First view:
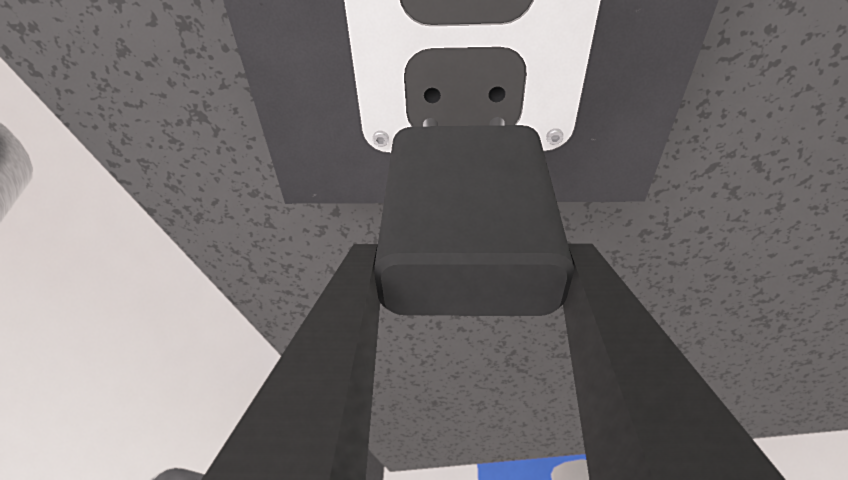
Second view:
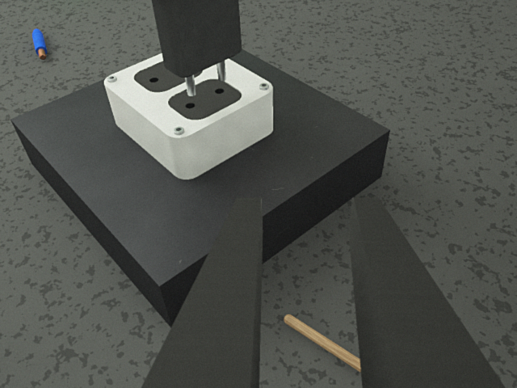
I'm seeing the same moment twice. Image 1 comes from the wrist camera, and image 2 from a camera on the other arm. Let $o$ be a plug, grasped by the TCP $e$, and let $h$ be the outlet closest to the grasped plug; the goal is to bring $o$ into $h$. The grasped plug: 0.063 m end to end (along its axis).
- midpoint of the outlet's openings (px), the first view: (464,95)
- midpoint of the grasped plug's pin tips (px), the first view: (463,123)
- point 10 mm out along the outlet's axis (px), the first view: (465,112)
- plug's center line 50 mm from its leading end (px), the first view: (470,245)
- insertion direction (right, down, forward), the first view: [0.03, -0.69, 0.72]
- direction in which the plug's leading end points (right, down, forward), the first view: [0.03, -0.69, 0.72]
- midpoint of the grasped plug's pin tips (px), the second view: (207,87)
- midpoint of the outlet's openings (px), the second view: (205,98)
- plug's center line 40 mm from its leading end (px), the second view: (197,9)
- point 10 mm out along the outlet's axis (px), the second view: (202,81)
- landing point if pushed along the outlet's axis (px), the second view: (209,101)
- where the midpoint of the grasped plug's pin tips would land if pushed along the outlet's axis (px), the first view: (462,108)
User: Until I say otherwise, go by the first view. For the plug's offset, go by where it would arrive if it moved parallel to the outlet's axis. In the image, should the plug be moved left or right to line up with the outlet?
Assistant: Right
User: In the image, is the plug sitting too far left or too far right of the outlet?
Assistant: Left
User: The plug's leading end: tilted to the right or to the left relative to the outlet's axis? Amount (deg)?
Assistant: 0.0°
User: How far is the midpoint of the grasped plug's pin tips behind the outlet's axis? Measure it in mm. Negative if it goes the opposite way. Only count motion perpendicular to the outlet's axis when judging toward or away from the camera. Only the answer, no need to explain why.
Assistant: 4
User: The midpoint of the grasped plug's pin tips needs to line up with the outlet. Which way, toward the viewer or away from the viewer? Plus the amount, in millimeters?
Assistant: toward, 4 mm
